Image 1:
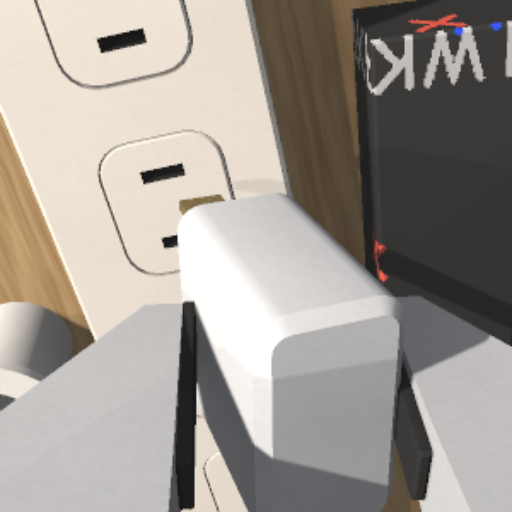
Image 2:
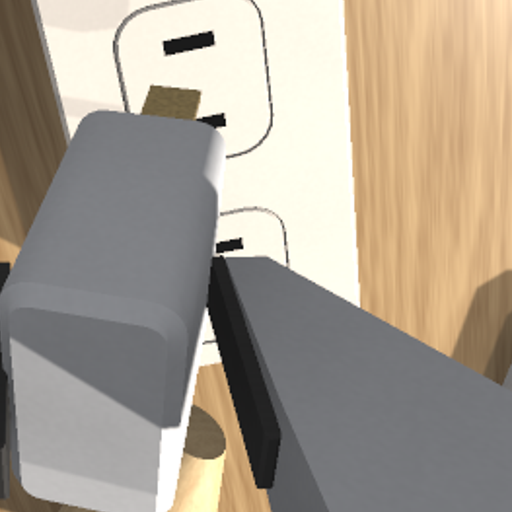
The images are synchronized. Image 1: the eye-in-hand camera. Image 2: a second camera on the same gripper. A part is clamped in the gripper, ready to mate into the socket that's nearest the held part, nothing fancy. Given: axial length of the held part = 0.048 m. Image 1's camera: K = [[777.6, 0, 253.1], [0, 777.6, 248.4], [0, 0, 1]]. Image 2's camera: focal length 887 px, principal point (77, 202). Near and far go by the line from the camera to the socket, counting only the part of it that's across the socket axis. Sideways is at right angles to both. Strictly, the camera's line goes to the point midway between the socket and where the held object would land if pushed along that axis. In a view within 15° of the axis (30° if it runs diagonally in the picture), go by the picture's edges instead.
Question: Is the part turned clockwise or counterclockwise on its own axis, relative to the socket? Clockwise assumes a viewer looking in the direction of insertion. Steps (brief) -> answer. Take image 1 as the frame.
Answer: Across its tip, its midline runs from (181, 243) to (221, 236)
Matched to the socket, that would run from (181, 246) to (220, 232)
So it's rolled about 12° clockwise
Answer: clockwise
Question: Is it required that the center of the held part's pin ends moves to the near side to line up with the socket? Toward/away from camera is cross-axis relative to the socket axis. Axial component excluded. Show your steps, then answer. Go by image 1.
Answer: Image 1: tip at (201, 239), socket at (173, 207)
Image 2: tip at (173, 134), socket at (195, 85)
Let g be the gap along the axis, d the offset away from image 1's camera, and s the offset to the right in image 1
s ≈ 4.7 mm
In image 1 it looks 4.5 mm out along the axis: 0.48 g + 0.88 d - 0.03 s = 4.5
In image 2 it looks 4.8 mm out along the axis: 0.44 g - 0.79 d - 0.42 s = 4.8
Solving: g = 12.6 mm, d = -1.6 mm
Answer: no
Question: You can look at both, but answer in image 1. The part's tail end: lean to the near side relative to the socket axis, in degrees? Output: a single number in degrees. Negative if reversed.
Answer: +7
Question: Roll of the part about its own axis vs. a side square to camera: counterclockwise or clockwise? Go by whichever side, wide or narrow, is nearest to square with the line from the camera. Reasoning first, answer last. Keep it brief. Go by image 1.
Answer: Across its tip, its midline runs from (181, 243) to (221, 236)
Square to the camera, that would run from (184, 251) to (218, 228)
So it's rolled about 28° clockwise
Answer: clockwise
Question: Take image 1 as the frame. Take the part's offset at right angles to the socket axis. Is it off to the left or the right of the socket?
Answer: right
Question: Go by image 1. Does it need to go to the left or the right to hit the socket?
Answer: left
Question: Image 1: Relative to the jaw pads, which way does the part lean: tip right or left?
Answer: left
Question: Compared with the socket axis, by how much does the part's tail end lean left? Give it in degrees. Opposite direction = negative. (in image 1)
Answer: -16
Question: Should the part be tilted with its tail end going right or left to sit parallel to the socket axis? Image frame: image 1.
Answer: left
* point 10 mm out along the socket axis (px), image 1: (170, 238)
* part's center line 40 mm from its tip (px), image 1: (304, 390)
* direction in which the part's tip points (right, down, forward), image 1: [-0.33, -0.42, 0.85]
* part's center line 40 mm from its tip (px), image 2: (106, 359)
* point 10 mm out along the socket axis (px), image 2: (207, 116)
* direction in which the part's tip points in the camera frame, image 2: [0.24, -0.59, 0.77]
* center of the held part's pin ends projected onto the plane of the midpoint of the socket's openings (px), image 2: (160, 93)
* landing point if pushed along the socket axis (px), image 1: (202, 200)
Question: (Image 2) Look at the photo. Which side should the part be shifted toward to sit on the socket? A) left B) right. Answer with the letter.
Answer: B
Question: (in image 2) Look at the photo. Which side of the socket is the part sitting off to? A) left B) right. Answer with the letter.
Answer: A
